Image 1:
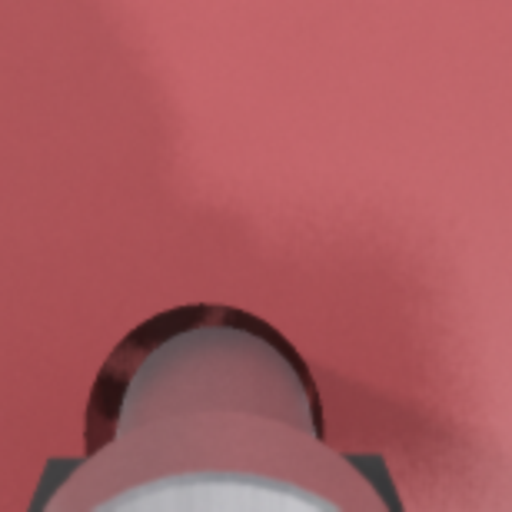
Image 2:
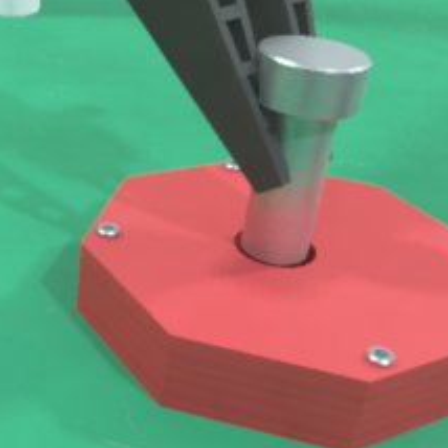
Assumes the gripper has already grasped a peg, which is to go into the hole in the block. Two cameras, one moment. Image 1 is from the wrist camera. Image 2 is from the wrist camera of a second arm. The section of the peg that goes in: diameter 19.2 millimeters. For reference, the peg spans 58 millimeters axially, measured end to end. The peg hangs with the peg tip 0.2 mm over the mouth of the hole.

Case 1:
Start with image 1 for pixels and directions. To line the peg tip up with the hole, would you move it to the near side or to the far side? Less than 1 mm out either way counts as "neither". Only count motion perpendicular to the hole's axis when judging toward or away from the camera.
neither
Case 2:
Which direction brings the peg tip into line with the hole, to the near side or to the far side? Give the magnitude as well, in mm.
far side, 0.2 mm
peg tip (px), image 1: [215, 428]
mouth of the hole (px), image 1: [204, 430]
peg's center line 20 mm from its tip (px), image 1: [215, 503]
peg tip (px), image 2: [273, 247]
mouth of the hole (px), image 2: [275, 246]
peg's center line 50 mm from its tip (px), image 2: [308, 80]
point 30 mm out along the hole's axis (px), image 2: [295, 150]
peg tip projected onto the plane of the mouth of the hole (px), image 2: [273, 247]
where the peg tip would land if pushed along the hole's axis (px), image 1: [215, 428]
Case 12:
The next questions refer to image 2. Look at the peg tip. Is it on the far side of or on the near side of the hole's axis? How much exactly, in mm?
near side, 1.1 mm
